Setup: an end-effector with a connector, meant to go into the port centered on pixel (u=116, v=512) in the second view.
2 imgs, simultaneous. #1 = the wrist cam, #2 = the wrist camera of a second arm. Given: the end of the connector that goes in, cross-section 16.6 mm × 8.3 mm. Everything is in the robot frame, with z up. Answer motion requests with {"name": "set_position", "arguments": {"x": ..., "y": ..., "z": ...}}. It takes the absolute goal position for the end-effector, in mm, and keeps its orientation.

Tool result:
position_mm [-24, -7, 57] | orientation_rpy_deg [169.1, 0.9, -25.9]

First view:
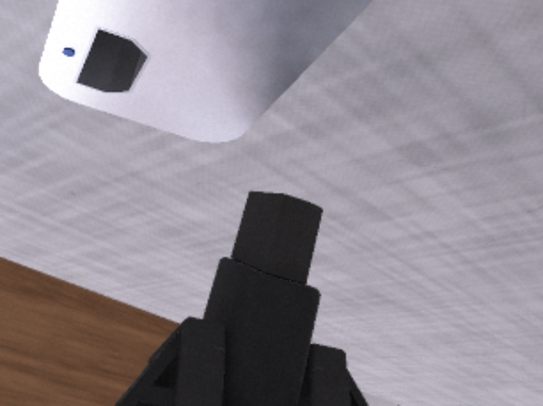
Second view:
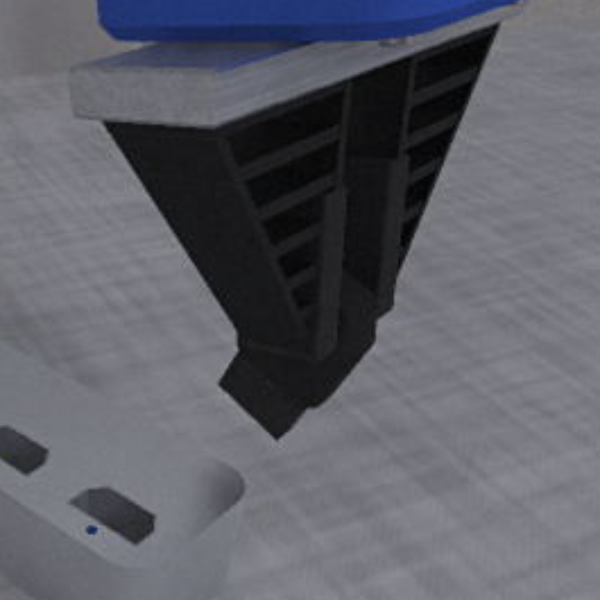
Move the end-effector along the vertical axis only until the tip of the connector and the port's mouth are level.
{"name": "set_position", "arguments": {"x": -24, "y": -7, "z": 47}}
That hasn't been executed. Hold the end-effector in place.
{"name": "set_position", "arguments": {"x": -24, "y": -7, "z": 57}}
